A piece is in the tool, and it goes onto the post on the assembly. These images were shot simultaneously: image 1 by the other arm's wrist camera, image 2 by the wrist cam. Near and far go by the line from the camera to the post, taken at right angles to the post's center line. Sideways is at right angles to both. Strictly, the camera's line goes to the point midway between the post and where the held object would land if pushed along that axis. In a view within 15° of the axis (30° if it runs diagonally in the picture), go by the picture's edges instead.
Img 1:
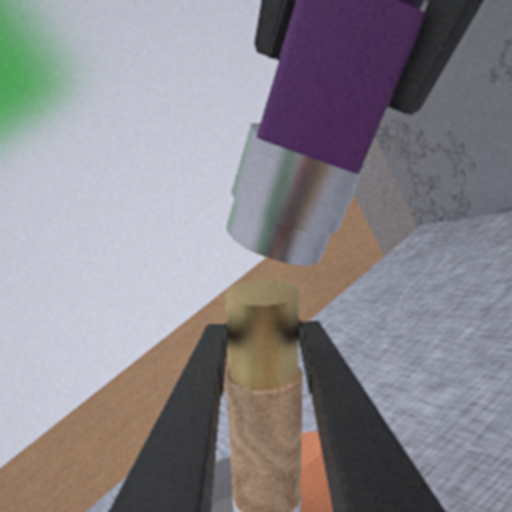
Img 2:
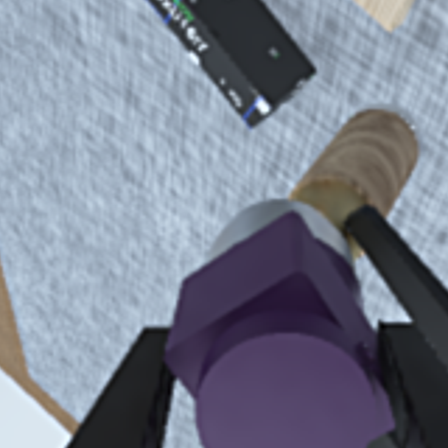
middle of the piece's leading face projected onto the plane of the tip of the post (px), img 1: (274, 284)
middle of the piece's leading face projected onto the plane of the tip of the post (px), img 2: (296, 240)
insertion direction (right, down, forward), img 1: [0.04, 0.87, 0.50]
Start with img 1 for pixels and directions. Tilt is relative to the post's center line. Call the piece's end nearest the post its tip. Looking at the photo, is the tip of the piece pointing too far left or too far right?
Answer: It's pointing too far left.
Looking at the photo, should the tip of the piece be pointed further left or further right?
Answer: It should be pointed further right.
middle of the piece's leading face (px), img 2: (278, 265)
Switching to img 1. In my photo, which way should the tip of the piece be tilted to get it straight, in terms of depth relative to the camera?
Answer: Toward the camera
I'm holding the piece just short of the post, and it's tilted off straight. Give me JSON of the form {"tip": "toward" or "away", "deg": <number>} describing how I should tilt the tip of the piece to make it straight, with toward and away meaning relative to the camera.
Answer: {"tip": "toward", "deg": 5}
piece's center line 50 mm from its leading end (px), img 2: (282, 357)
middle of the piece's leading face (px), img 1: (273, 241)
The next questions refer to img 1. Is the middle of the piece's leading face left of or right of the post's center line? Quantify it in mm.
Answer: right, 4 mm
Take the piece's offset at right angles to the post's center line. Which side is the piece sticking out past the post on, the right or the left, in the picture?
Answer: right
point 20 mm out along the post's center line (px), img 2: (271, 307)
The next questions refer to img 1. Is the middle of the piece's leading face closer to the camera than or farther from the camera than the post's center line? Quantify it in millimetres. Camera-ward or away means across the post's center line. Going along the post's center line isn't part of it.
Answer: farther, 6 mm
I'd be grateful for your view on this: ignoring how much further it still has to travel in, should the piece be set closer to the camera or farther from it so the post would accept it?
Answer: closer
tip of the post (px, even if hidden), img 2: (298, 267)
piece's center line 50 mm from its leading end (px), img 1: (340, 55)
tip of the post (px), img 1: (262, 291)
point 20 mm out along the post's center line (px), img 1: (260, 225)
